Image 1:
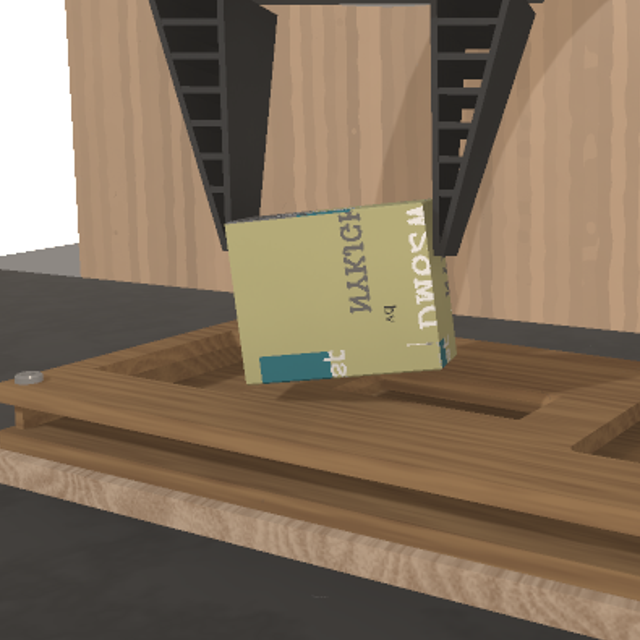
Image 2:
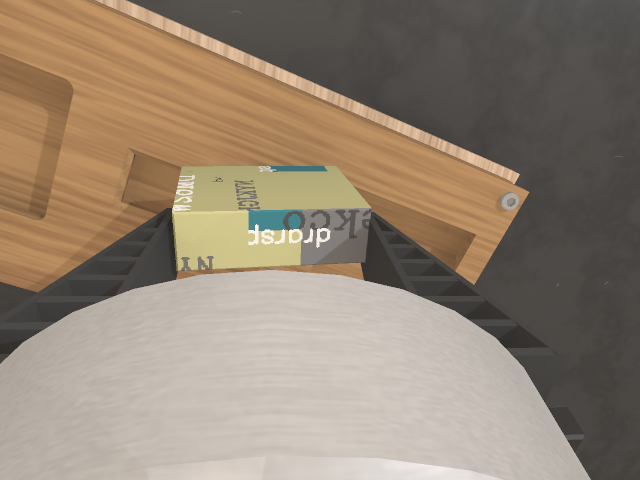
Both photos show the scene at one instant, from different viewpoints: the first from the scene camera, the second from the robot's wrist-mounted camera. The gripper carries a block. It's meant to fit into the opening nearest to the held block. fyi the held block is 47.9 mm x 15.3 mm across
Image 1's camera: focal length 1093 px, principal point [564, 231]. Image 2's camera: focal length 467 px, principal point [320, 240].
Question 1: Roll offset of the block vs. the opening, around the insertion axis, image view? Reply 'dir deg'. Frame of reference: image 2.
ccw 20

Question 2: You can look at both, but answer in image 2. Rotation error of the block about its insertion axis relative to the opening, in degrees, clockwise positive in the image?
-20

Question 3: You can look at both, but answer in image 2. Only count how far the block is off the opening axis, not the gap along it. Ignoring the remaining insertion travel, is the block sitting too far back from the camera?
No.

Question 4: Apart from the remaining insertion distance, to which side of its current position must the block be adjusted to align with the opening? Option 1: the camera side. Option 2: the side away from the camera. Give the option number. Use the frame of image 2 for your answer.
2

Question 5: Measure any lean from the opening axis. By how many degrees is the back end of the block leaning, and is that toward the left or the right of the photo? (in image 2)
7°, toward the right.

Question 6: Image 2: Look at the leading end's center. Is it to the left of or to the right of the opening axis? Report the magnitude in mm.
17.2 mm right

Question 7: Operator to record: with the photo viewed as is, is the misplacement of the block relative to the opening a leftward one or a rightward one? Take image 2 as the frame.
Rightward

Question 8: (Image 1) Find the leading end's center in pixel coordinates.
[353, 370]

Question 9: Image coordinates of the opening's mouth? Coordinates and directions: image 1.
[445, 392]

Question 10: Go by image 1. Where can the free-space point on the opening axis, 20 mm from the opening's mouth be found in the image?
[444, 313]

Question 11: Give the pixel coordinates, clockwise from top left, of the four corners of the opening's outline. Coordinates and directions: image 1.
[342, 388], [384, 371], [550, 397], [515, 416]

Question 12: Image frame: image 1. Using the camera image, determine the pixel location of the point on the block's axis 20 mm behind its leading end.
[343, 289]

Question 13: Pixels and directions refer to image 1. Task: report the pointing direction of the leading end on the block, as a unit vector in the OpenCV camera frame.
[0.11, 0.99, 0.09]

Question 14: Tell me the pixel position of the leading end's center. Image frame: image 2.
[261, 189]

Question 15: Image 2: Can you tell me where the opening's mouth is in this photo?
[200, 206]

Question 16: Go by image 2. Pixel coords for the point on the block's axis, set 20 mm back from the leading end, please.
[267, 211]

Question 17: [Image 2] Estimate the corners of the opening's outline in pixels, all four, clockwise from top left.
[132, 155], [279, 209], [261, 252], [118, 203]

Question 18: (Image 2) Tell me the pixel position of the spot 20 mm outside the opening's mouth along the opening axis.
[190, 228]

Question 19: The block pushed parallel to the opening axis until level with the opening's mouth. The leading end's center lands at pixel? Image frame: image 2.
[261, 183]

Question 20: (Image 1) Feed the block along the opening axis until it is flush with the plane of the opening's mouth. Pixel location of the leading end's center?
[354, 399]

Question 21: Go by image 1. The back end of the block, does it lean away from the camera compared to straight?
Yes

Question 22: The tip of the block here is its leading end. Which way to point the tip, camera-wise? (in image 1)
Away from the camera.

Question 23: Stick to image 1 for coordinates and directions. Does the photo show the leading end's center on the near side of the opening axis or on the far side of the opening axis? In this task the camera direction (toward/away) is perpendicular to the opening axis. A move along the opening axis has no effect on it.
near side

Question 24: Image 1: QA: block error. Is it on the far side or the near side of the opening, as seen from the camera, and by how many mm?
Near side, 2.8 mm
